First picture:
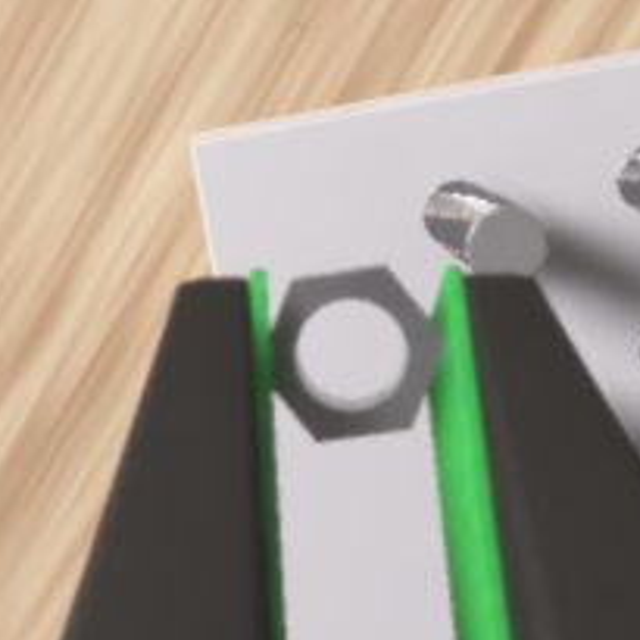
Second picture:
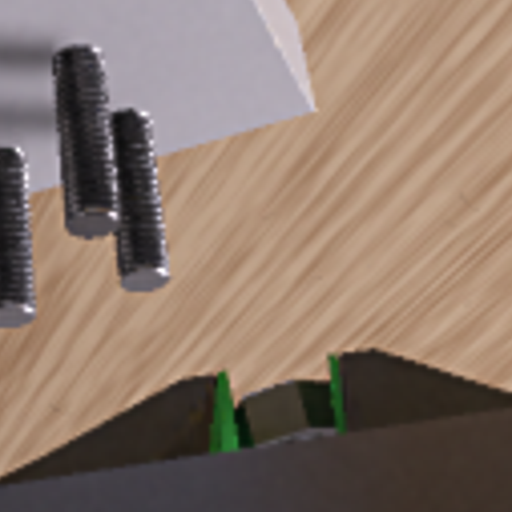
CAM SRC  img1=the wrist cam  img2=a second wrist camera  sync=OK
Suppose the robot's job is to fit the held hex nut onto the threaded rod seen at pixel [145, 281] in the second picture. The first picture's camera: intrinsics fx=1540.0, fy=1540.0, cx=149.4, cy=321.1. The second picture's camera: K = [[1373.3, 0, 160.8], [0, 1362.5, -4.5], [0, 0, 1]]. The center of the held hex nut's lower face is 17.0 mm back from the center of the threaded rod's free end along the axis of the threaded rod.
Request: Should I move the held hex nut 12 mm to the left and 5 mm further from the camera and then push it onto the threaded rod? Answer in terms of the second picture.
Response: No. Tilt the held hex nut's rear end 7 degrees to the left and 5 degrees nearer to the camera, pivoting on its leading end. Then make that move, and slide it straight on.
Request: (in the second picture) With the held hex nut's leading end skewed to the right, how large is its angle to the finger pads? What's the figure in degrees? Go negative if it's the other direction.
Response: -7
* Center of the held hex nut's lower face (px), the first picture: [351, 347]
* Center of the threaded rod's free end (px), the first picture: [507, 246]
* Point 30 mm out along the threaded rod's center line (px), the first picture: [622, 321]
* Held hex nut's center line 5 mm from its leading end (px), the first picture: [350, 354]
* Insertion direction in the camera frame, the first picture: [0.03, -0.18, 0.98]
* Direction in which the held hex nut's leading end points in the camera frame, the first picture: [0.14, -0.07, 0.99]
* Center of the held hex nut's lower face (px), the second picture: [279, 396]
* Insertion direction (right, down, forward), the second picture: [-0.11, -0.78, 0.61]
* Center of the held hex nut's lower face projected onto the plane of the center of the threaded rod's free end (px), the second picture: [253, 245]
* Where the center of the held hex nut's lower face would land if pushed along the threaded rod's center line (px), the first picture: [327, 300]
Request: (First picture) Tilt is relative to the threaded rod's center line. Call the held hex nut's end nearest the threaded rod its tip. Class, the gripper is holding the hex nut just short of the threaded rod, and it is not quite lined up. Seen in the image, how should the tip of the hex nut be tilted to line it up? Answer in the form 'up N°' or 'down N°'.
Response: up 6°
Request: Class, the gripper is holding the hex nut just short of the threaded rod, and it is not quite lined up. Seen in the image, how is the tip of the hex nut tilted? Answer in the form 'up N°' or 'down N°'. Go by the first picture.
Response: down 6°
